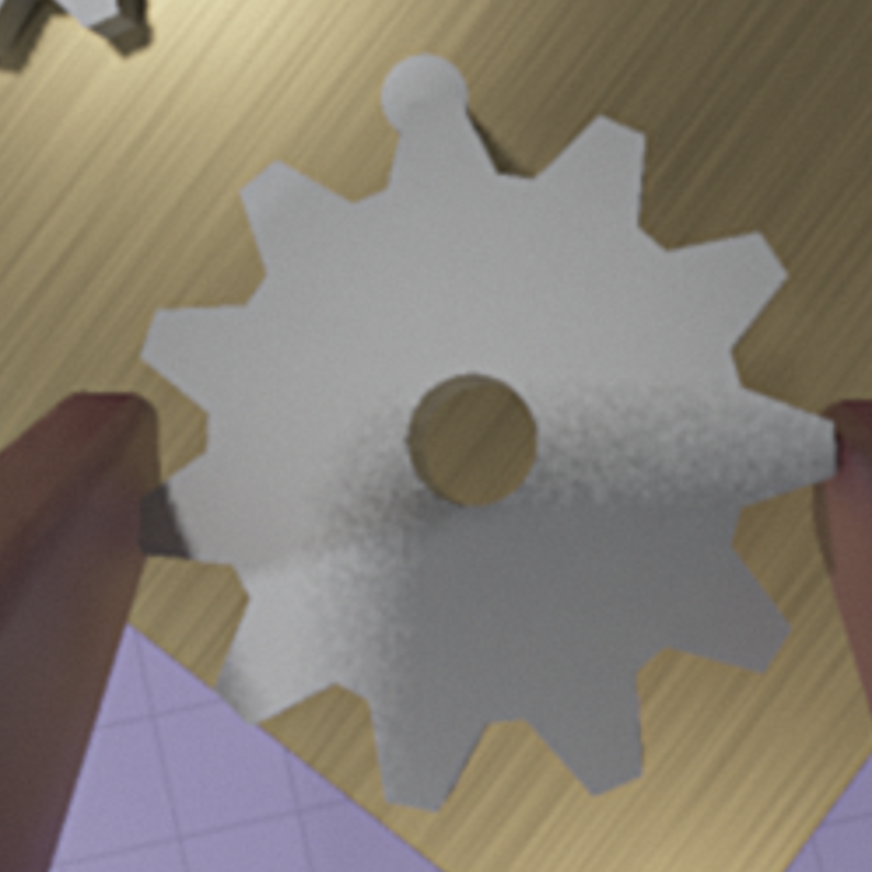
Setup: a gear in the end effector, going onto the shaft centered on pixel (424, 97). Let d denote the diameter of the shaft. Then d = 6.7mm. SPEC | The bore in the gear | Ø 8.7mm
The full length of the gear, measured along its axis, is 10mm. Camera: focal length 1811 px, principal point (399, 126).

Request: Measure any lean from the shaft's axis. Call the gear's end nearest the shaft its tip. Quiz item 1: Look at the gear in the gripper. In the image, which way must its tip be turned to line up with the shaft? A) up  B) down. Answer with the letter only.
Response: A
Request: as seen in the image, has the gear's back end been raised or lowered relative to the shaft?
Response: it's been raised.
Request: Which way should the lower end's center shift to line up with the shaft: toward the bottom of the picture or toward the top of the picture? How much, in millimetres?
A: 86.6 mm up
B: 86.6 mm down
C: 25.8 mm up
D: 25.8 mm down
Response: C
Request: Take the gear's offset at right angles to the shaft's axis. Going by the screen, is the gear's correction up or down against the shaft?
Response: The correction is up on the screen.
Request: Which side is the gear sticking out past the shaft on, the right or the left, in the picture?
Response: right
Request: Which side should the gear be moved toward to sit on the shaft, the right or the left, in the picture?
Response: left
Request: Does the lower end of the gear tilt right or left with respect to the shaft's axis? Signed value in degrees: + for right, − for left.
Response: 5
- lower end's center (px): (484, 446)
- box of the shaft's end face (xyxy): [381, 54, 467, 140]
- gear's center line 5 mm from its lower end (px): (478, 443)
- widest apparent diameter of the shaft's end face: 86 px
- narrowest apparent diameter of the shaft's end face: 85 px
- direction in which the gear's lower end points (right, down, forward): [0.13, 0.22, 0.97]
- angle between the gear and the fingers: 26 degrees
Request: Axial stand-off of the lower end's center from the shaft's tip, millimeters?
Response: Hard to tell from nearly end-on: probably 0 to 14 mm. A look from the side would settle it.
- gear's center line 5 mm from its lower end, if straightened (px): (484, 454)
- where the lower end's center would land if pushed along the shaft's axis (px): (484, 431)
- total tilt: 10 degrees
